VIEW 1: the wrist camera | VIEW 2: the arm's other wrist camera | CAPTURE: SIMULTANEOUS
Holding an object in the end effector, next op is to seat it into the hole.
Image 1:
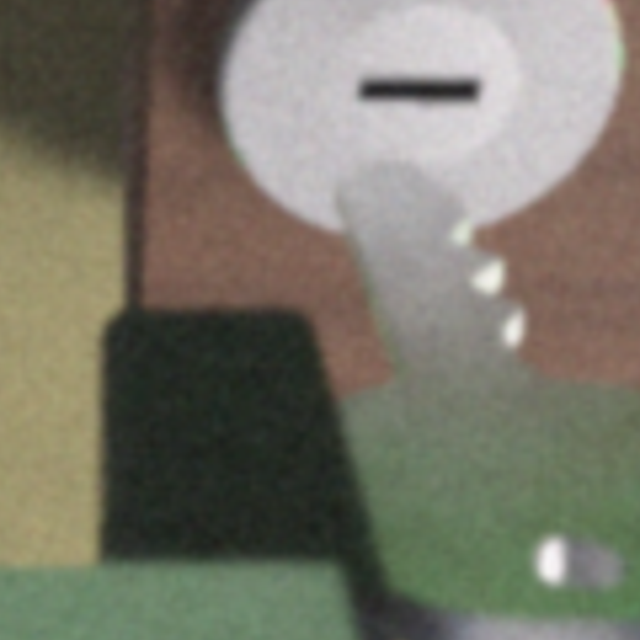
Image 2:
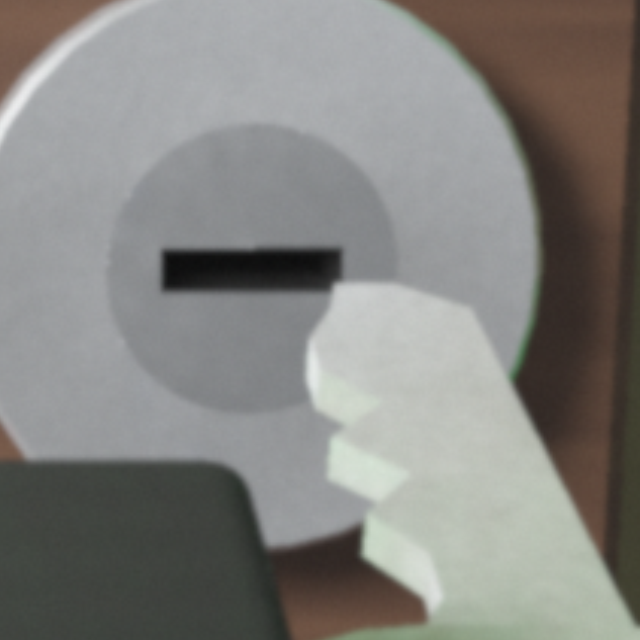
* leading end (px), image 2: (361, 301)
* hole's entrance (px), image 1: (419, 89)
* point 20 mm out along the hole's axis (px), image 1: (457, 256)
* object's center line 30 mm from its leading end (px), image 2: (494, 614)
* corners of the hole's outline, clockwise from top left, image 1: (359, 76), (483, 77), (478, 103), (356, 101)

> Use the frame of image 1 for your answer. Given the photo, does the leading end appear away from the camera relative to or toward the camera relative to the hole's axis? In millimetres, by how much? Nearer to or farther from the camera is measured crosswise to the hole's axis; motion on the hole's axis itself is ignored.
toward, 1.1 mm

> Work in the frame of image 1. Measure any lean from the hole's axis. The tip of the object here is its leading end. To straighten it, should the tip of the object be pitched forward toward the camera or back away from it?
The tip should be pitched forward toward the camera.

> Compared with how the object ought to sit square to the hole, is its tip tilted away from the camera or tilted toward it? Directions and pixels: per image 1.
Away from the camera

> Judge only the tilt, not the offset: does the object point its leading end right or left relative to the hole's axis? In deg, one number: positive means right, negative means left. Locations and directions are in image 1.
-6

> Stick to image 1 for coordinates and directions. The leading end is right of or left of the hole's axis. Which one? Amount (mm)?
left, 3.2 mm

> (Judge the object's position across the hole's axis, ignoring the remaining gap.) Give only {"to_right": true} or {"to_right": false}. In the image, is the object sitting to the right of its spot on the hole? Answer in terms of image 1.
{"to_right": false}
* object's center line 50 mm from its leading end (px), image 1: (570, 576)

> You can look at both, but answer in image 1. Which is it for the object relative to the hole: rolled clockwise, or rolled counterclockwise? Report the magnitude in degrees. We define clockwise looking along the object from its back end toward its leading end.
0°
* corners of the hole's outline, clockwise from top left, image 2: (161, 248), (343, 247), (341, 292), (160, 293)
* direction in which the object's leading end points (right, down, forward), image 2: [0.00, -0.45, 0.89]
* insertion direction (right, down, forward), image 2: [-0.02, -0.21, 0.98]
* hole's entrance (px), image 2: (251, 270)
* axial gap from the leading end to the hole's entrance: 10.8 mm
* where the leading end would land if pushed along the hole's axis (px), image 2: (317, 271)
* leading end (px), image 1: (391, 173)
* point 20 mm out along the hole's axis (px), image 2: (328, 330)
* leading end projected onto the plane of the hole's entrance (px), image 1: (374, 88)
